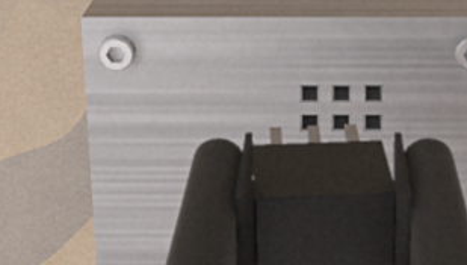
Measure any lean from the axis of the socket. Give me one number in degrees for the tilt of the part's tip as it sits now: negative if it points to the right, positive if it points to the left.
+4°
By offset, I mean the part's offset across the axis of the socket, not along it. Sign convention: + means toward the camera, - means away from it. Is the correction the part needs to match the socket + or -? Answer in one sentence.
The correction is -.
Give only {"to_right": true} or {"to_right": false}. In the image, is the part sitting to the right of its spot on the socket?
{"to_right": false}
